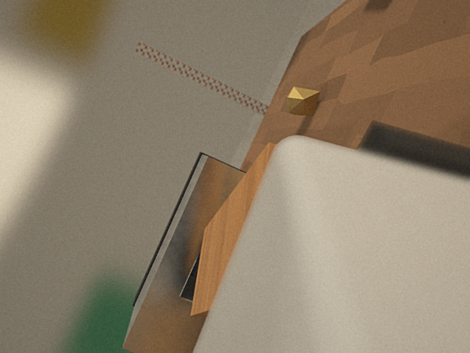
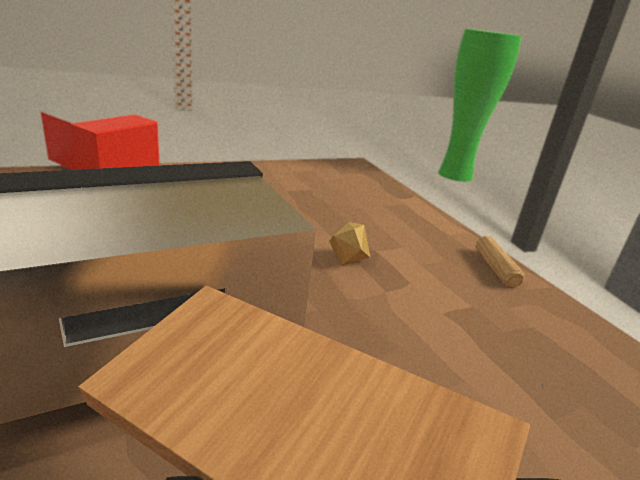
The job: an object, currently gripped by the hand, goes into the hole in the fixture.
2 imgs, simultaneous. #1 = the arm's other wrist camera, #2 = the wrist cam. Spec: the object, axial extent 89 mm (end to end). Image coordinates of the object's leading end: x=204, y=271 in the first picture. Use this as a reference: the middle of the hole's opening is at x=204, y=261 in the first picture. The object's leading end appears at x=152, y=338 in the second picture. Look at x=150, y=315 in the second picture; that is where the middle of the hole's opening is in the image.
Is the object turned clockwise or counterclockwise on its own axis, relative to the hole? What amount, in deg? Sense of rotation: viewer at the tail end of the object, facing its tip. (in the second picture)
counterclockwise, 11°
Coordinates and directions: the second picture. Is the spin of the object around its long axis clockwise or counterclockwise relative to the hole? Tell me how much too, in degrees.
counterclockwise, 11°
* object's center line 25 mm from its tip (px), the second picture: x=223, y=377
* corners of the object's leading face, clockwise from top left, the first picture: x=204, y=229, x=217, y=231, x=204, y=318, x=190, y=315
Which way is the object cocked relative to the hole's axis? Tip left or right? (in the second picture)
left
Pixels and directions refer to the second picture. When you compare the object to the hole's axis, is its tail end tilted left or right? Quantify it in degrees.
right, 30°
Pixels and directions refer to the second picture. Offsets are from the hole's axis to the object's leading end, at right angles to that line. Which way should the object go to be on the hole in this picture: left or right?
right
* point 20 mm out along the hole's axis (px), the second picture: x=165, y=361
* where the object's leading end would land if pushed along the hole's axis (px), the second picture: x=145, y=315
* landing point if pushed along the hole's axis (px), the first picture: x=203, y=263
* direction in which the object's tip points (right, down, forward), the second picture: [-0.85, -0.27, 0.46]
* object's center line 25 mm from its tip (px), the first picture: x=216, y=261
